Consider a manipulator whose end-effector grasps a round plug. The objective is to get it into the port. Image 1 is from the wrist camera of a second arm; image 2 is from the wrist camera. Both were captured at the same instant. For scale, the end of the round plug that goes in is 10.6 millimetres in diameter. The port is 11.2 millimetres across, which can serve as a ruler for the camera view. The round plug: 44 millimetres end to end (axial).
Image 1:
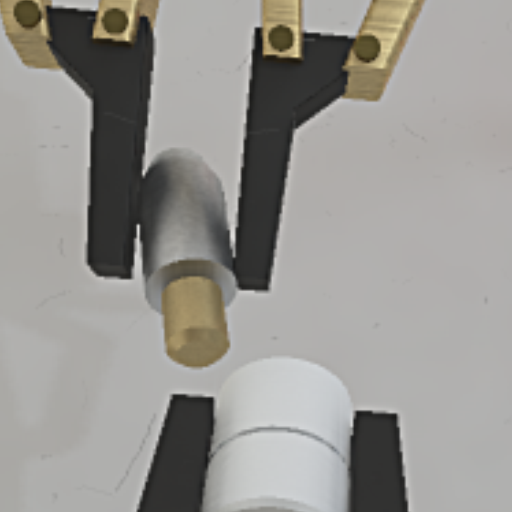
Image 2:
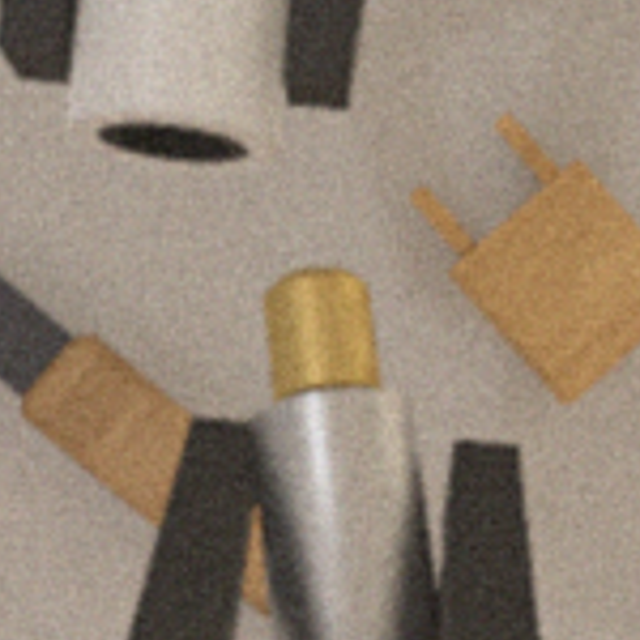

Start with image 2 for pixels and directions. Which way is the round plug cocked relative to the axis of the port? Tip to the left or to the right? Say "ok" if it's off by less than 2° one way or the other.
left
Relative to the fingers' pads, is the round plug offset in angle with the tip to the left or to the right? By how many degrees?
left, 12°
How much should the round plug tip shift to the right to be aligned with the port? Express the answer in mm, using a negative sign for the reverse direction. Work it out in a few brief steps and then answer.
Tip at [314, 279], port at [173, 143]
Gap along the axis ≈ 12.0 mm
Pushed straight in, it lands at [325, 161]
Its miss has a component of 153.0 px to the right
Scale that way ≈ 10.15 px/mm
Offset = 153.0 / 10.15 = 15.1 mm
Answer: -15.1
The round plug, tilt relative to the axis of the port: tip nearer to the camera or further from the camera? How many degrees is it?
further, 12°
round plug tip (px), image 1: [198, 354]
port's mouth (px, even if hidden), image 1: [285, 405]
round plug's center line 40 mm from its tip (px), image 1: [179, 185]
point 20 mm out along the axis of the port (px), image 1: [292, 324]
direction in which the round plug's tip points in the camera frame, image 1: [0.16, 0.82, -0.55]
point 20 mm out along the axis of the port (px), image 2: [152, 343]
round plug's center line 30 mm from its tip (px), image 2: [350, 577]
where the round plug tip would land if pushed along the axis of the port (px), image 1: [189, 404]
